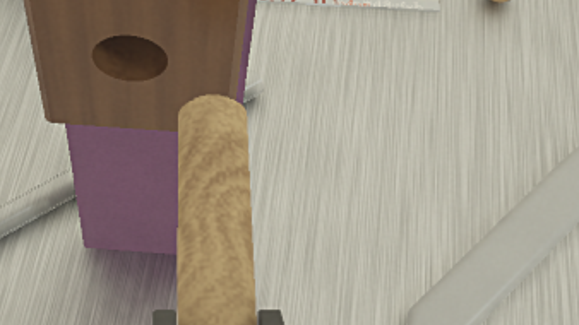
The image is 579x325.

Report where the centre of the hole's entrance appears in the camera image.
[129, 59]

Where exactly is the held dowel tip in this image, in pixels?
[212, 110]

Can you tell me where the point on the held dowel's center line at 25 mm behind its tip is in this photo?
[216, 320]

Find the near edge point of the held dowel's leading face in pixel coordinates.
[214, 94]

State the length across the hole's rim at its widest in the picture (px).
77 px

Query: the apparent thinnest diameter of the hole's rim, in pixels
45 px

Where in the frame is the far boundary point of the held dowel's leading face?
[210, 125]

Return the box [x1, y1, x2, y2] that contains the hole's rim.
[91, 35, 167, 81]

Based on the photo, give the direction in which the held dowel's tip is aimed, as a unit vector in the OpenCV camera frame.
[0.02, -0.82, 0.57]

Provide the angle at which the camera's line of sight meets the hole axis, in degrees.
53.4°

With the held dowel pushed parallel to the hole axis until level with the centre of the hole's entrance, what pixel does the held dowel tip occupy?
[215, 55]

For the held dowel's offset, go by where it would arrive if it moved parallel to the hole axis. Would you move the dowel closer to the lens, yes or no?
No

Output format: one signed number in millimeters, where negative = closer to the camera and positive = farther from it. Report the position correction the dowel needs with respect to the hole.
2.2

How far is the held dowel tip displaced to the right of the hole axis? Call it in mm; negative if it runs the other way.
10.2

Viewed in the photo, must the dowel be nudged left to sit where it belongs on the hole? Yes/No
Yes

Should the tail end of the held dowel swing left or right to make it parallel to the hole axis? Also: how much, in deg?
left, 3.7°

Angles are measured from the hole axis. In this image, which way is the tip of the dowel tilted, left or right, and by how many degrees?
Left, 3.7 degrees
